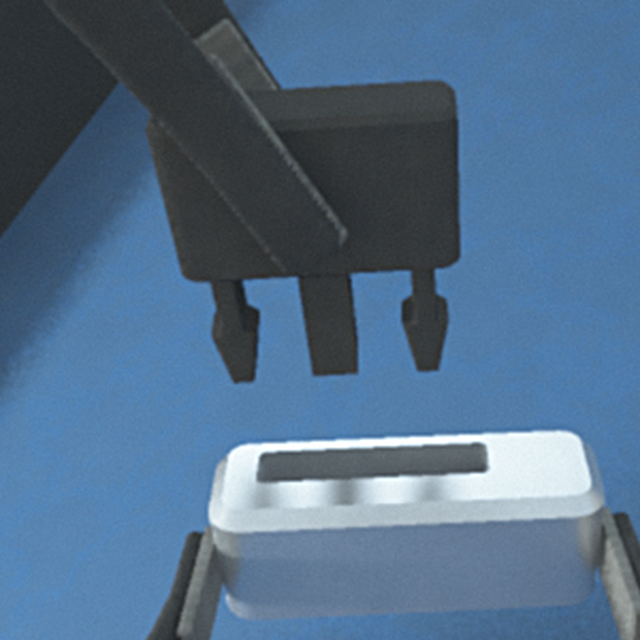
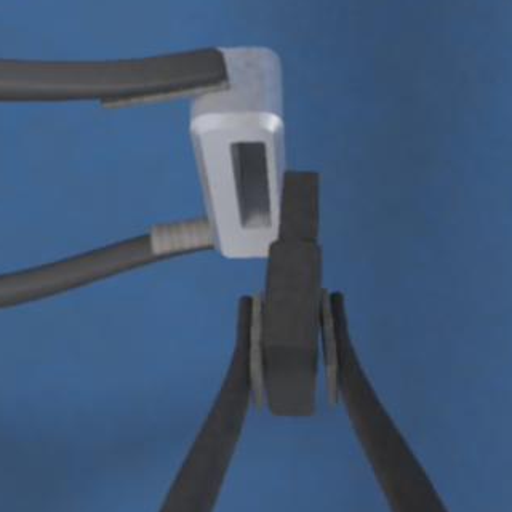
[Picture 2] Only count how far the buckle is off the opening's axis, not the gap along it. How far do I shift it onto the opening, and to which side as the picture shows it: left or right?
12 mm to the left
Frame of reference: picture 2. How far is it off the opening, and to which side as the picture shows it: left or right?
12 mm to the right
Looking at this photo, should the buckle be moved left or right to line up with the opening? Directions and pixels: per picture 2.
It should be moved left.
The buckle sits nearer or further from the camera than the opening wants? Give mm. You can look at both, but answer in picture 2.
Nearer, 5 mm.
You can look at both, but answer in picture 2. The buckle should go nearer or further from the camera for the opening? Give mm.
Further, 5 mm.
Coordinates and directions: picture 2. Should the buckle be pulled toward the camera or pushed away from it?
pushed
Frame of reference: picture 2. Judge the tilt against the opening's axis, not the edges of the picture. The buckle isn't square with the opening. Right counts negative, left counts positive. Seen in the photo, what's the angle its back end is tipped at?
6.1°
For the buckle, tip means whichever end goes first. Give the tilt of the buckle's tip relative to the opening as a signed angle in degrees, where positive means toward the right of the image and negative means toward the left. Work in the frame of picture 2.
+6.1°
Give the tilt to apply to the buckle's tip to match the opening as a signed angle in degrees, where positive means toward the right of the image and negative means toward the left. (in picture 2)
-6.1°
